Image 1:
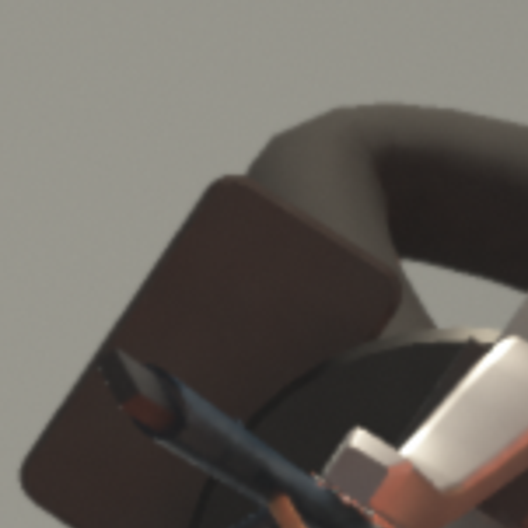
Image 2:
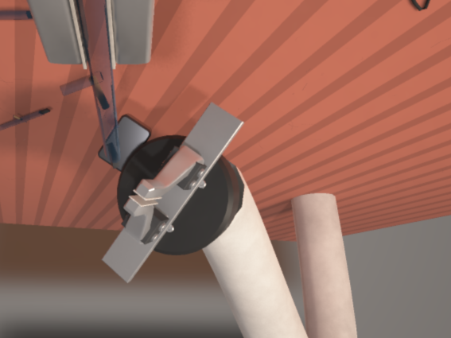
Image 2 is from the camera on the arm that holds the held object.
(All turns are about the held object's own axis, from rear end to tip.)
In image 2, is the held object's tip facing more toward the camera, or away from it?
Away
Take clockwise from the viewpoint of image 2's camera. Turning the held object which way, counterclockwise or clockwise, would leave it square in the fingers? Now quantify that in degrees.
Clockwise, 24 degrees
